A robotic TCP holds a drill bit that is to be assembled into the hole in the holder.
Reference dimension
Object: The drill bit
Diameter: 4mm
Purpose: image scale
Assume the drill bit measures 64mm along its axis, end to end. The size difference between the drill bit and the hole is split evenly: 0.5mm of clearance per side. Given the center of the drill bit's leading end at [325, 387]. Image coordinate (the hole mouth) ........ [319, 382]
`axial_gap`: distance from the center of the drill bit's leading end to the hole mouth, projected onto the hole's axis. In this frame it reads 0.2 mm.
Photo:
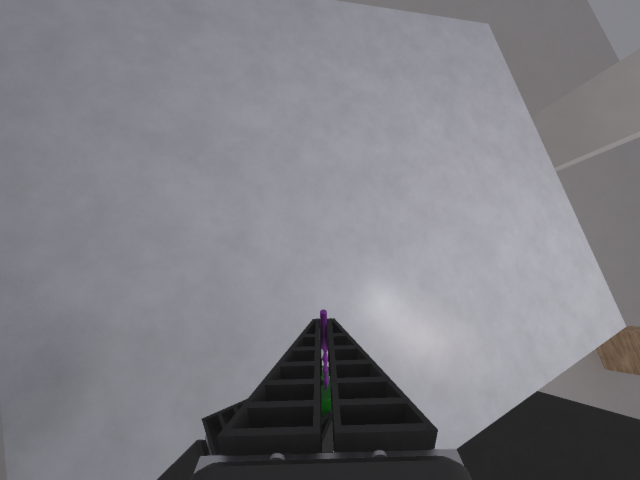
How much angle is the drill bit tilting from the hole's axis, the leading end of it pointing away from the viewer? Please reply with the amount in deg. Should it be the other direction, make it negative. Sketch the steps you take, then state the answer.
Leading end at [325, 387]
50 mm back along its center line: [323, 329]
If it were straight, that would be at [323, 329]
The difference has a component of 0.0 px away from the viewer
At about 1.14 px/mm, that's 0.0 / 1.14 = 0.0 mm
Its tail end leans asin(0.0 / 50) = 0° that way
Final answer: 0

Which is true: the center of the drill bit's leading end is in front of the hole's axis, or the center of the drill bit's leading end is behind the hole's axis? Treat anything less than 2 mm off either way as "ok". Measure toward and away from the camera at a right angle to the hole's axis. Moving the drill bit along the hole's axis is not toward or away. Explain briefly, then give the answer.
Leading end at [325, 387], hole at [319, 382]
Gap along the axis ≈ 0.2 mm
Pushed straight in, it lands at [325, 388]
Its miss has a component of 5.6 px toward the viewer
Scale that way ≈ 1.3 px/mm
Offset = 5.6 / 1.3 = 4.3 mm
Final answer: in front

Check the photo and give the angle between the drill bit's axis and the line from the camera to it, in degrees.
38 degrees

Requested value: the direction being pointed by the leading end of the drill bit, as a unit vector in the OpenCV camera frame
[0.03, 0.93, 0.37]

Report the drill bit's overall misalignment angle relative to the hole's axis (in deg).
0 degrees
